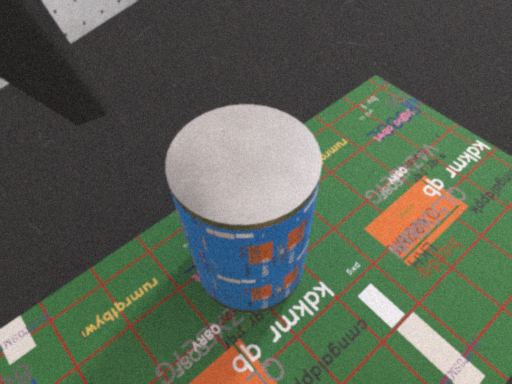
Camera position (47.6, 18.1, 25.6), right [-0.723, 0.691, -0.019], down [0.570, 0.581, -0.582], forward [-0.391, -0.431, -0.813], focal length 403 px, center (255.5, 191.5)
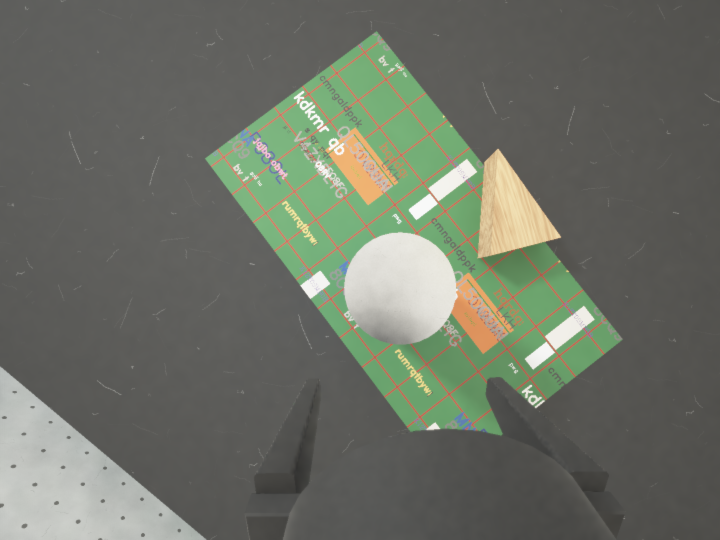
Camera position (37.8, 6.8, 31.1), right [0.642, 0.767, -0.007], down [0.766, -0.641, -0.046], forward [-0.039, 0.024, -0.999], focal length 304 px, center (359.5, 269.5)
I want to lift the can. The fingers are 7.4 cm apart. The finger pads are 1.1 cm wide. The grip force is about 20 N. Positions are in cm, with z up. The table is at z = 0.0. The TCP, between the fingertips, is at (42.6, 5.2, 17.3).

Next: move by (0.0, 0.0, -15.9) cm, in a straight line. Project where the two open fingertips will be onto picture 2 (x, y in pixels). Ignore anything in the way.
(343, 332) and (419, 331)

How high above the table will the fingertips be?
1.4 cm

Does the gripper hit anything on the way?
Yes

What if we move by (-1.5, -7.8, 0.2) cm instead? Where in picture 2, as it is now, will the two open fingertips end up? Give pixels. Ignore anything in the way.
(161, 477) and (329, 476)

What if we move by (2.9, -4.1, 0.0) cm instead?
(291, 500) and (459, 499)
